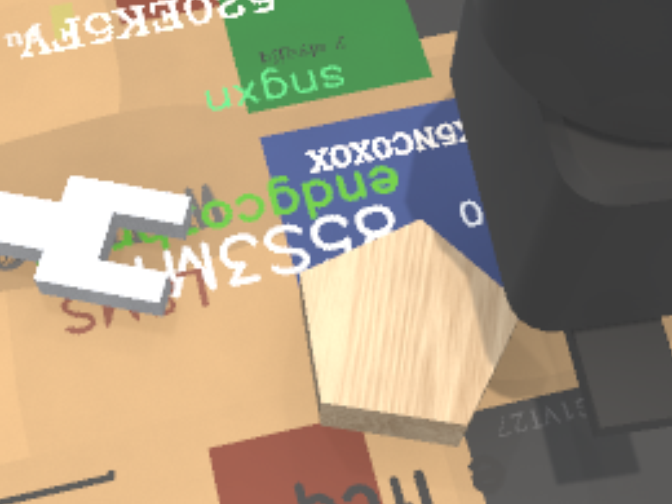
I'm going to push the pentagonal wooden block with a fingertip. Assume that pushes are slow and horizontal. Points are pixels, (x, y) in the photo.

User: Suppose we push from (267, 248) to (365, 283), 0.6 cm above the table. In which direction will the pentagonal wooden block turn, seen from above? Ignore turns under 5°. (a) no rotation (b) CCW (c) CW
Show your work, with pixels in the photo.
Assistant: In the photo, it goes mostly right.
The center of mass is at (403, 336). Projected to the push's height, it's at (402, 341).
The push's line passes above the center of mass.
Pushing right, above the center of mass, turns it clockwise.
Answer: c
